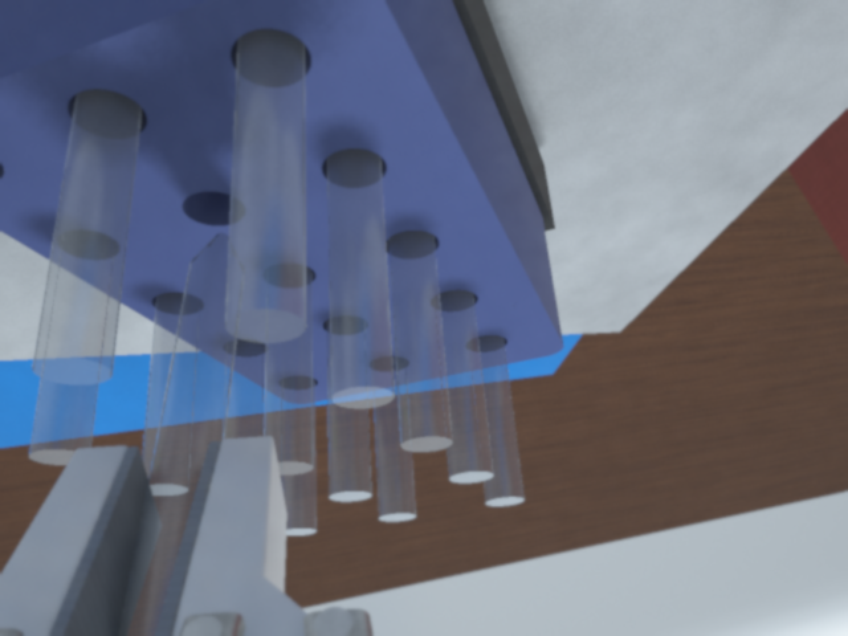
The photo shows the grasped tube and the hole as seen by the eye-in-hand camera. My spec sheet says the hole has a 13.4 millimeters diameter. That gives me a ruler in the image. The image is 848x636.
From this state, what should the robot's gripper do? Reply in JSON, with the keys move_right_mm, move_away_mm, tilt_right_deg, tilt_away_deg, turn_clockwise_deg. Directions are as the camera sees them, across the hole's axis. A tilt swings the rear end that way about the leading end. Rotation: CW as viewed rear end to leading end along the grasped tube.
{"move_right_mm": -2.0, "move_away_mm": -0.7, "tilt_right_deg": 4, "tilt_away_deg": 15, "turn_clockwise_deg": 0}
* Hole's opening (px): (214, 209)
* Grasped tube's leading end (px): (222, 237)
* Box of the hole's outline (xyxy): [182, 191, 245, 226]
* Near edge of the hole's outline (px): (215, 191)
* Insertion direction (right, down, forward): [-0.07, -0.90, 0.43]
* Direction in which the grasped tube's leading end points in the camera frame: [-0.06, -0.75, 0.66]
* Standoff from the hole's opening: 6.6 mm
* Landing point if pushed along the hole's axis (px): (223, 211)
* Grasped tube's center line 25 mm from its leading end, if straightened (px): (217, 343)
